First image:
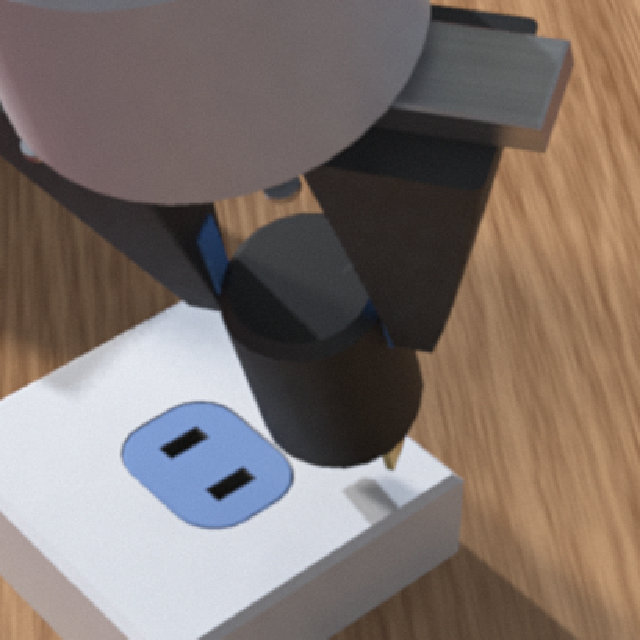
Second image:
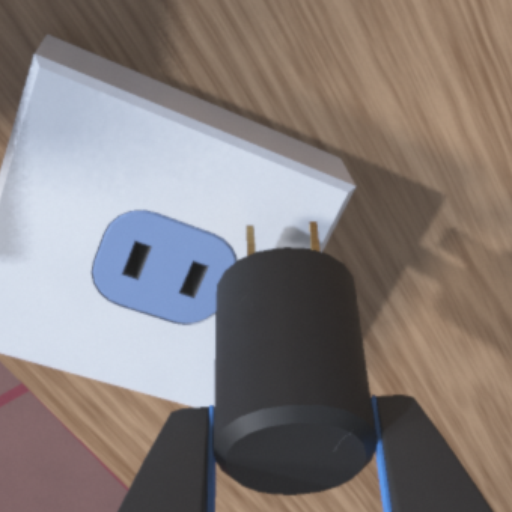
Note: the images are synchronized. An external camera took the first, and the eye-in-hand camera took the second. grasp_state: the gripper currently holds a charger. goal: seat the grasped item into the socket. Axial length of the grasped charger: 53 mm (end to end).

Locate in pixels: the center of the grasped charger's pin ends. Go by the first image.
(360, 447)

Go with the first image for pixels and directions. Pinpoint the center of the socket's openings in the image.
(207, 463)

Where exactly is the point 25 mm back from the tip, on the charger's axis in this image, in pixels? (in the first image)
(334, 372)

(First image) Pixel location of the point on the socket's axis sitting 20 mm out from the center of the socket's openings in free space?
(205, 377)

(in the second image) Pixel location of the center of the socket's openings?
(165, 270)

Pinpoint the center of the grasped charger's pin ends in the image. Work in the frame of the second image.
(282, 233)

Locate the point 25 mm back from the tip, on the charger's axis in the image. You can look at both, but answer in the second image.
(288, 328)

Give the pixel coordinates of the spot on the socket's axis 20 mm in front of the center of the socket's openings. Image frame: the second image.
(165, 318)

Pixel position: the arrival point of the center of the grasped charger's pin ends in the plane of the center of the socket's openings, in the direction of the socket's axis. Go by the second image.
(279, 222)

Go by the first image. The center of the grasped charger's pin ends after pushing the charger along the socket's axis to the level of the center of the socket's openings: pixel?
(359, 470)

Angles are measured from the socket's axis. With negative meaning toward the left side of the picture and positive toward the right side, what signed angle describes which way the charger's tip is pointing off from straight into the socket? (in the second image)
+6°

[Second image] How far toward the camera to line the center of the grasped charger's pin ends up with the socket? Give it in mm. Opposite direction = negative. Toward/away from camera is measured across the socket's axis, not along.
-8

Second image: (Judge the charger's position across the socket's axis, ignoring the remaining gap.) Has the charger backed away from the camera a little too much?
No

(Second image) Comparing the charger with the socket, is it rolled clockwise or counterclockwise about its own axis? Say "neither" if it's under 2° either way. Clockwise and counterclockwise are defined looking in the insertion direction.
Counterclockwise

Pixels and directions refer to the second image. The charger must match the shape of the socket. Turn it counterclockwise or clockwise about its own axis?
Clockwise

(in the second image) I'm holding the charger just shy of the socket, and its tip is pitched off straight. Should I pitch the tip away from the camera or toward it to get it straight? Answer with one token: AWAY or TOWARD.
AWAY

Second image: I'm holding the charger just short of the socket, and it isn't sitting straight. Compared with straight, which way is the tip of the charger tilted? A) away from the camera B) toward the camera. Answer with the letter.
B
